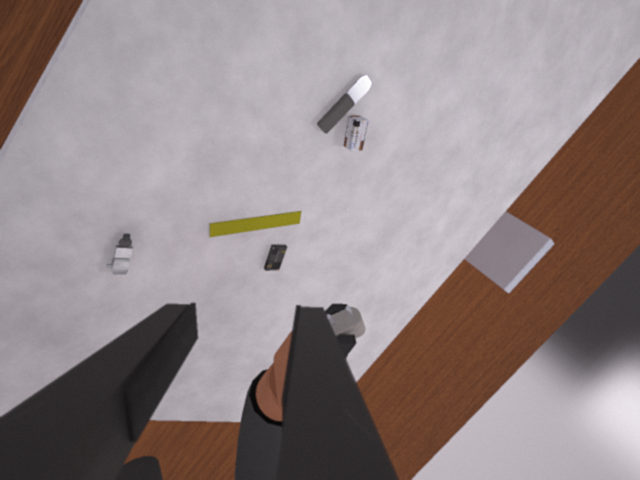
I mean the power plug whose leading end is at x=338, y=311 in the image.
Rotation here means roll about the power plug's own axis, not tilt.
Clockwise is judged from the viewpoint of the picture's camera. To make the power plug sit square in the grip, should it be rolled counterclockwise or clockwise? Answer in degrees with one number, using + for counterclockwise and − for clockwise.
-10

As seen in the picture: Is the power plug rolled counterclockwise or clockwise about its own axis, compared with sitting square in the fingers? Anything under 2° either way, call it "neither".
Counterclockwise

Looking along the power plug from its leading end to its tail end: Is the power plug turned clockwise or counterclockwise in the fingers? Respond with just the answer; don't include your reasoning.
Counterclockwise

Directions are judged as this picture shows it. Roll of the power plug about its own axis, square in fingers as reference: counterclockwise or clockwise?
Counterclockwise

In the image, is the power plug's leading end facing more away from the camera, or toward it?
Toward
